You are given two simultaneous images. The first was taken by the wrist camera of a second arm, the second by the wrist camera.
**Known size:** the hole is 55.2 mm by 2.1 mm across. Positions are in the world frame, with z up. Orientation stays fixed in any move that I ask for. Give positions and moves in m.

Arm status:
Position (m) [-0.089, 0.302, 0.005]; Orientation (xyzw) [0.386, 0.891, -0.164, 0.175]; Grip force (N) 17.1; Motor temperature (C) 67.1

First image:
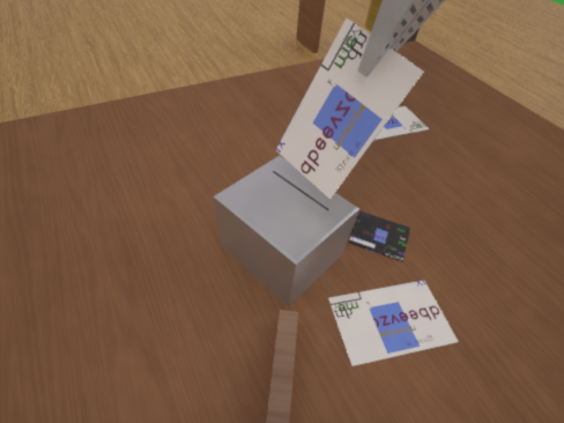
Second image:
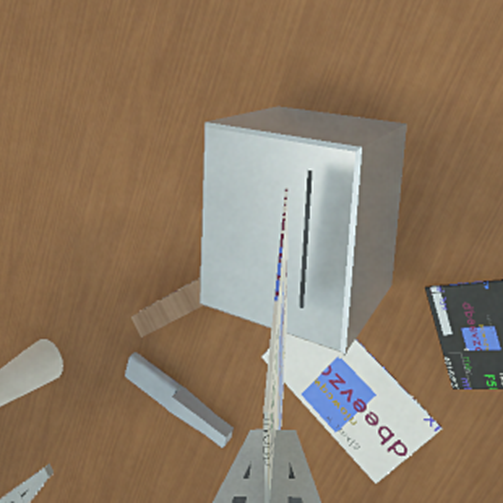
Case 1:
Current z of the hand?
0.005
